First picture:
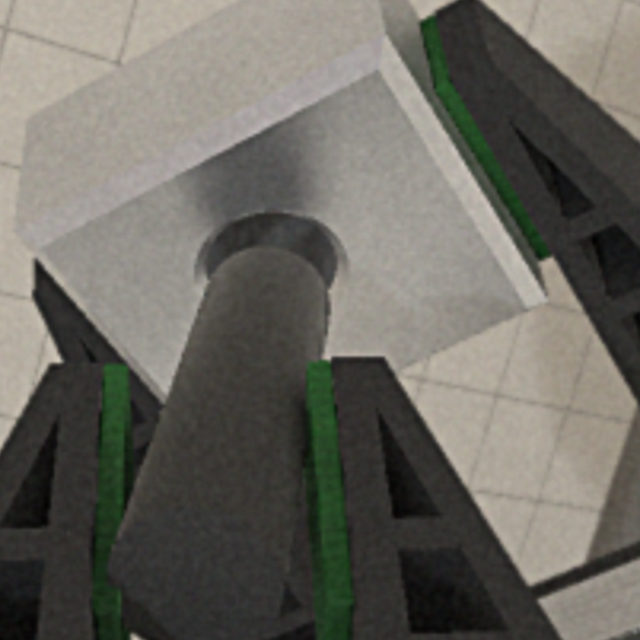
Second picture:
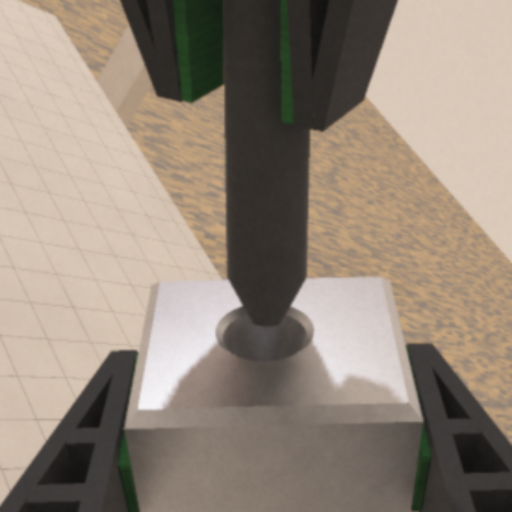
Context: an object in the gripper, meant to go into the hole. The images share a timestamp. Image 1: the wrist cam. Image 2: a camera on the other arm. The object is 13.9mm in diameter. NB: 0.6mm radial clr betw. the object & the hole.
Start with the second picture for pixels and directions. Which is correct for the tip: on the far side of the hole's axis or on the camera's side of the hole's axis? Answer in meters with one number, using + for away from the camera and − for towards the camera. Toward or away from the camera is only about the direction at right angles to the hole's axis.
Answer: +0.0002

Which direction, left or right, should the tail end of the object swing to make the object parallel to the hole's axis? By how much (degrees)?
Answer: Left, 2 degrees

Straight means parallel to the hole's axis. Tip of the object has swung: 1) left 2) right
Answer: 1

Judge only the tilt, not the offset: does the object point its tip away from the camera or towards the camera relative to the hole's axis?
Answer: Towards

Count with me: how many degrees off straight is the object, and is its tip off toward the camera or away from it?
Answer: 18 degrees, toward the camera.
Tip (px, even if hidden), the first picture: (274, 279)
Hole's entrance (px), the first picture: (271, 273)
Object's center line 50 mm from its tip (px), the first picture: (220, 486)
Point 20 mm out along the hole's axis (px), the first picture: (279, 389)
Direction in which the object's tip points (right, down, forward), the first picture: [0.08, -0.45, 0.89]
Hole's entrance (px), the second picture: (264, 330)
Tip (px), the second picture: (266, 322)
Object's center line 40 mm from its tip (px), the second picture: (267, 81)
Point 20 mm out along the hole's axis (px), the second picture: (261, 230)
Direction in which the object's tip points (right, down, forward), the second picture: [-0.02, 0.93, 0.37]
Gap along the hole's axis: 0.0017 m
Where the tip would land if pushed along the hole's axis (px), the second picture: (266, 329)
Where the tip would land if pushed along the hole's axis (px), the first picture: (273, 270)

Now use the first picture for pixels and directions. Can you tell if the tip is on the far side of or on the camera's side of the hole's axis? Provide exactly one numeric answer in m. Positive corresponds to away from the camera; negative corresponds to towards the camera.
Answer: -0.0004
